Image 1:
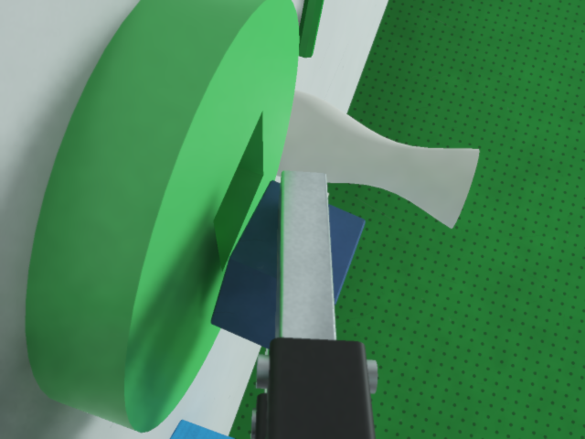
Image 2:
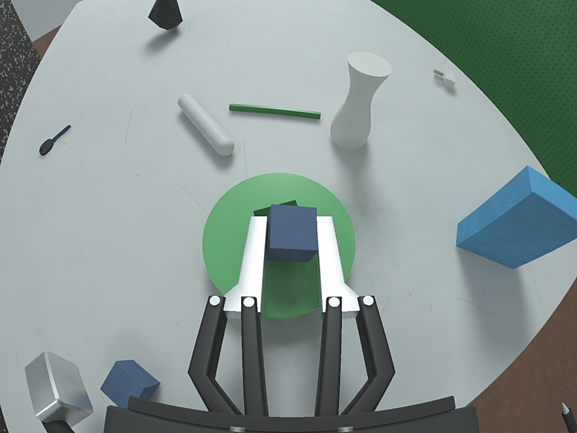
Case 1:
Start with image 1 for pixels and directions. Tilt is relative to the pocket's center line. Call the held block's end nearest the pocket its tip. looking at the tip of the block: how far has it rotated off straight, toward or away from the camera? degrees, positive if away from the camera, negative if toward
-5°
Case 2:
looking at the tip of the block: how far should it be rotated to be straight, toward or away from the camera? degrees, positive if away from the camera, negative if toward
+5°
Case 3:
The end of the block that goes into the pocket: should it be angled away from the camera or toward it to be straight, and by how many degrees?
Away from the camera, 5°
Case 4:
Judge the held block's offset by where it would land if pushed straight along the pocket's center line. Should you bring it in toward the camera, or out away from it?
Out away from it
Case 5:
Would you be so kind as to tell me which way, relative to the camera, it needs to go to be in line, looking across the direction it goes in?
Away from the camera
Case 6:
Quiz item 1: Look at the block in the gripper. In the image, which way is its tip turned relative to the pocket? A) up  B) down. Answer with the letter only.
A
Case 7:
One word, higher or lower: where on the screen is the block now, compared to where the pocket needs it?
lower
